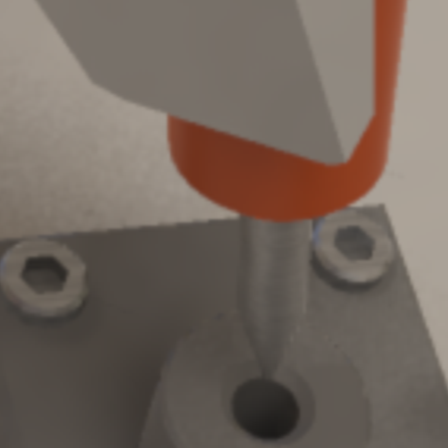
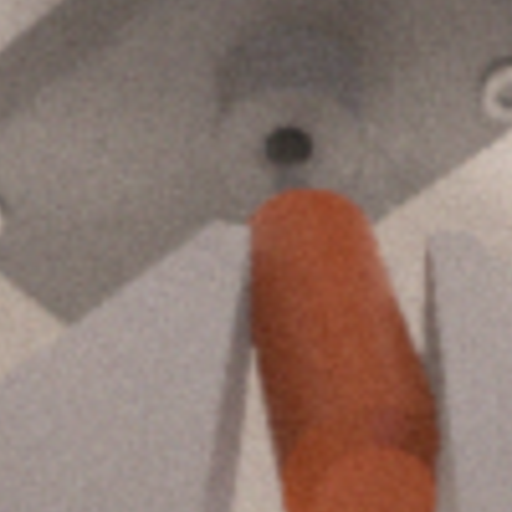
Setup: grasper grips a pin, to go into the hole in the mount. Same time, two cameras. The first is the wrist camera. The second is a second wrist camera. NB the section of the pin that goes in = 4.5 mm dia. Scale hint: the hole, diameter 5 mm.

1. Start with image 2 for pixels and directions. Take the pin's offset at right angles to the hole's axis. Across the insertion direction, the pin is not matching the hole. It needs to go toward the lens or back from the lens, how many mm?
Back from the lens, 0.7 mm.

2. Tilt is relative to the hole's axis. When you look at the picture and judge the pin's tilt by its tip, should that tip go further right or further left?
The tip should go further right.

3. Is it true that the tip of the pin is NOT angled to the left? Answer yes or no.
no

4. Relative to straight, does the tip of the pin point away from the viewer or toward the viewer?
away

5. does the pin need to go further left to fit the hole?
no
